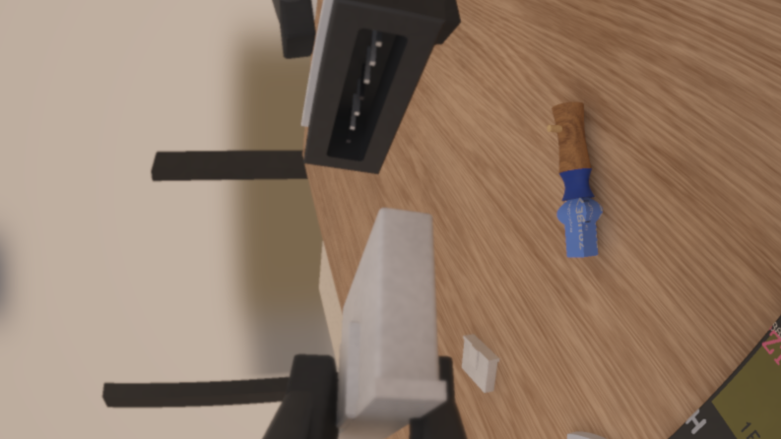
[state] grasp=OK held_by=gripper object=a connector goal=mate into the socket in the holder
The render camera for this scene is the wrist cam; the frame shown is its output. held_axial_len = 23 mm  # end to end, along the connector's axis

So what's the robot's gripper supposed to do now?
Tilt the connector's rear end 6.4° to the far side, pivoting on its leading end. Shift the connector 4.2 mm left and 6.5 mm to the near side. Then guide it straight in.
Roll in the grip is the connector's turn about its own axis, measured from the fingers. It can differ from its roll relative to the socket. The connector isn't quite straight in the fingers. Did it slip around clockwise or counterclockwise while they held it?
It slipped around clockwise, 15.8 degrees.
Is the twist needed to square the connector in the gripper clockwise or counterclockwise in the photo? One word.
counterclockwise
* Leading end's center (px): (380, 269)
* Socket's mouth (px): (361, 105)
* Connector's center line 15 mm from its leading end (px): (378, 366)
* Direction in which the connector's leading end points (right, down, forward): [0.00, -0.79, 0.61]
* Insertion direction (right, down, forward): [0.01, -0.86, 0.51]
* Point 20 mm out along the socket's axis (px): (353, 214)
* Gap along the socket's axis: 25.7 mm
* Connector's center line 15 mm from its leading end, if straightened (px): (377, 369)
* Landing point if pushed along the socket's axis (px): (384, 130)
